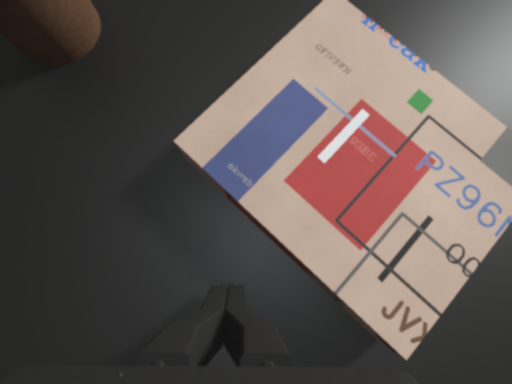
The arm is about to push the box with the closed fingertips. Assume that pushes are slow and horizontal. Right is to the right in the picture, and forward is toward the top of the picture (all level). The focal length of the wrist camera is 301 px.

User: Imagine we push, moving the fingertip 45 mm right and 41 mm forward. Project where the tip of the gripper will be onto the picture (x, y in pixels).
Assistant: (307, 224)

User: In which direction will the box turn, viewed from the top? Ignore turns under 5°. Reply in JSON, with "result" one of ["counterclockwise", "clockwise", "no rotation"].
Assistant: {"result": "no rotation"}
